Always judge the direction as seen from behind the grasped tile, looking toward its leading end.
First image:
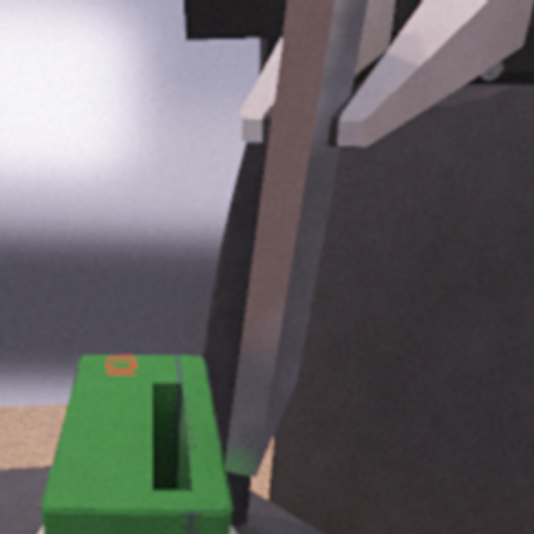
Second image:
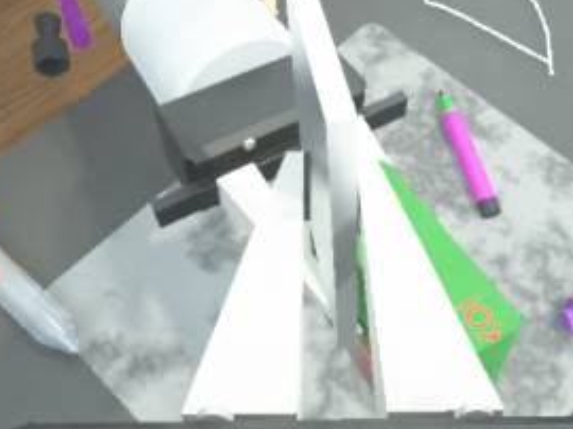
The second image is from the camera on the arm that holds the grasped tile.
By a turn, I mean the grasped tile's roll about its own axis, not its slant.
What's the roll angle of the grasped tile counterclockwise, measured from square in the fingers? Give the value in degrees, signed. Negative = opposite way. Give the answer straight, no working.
+10.2
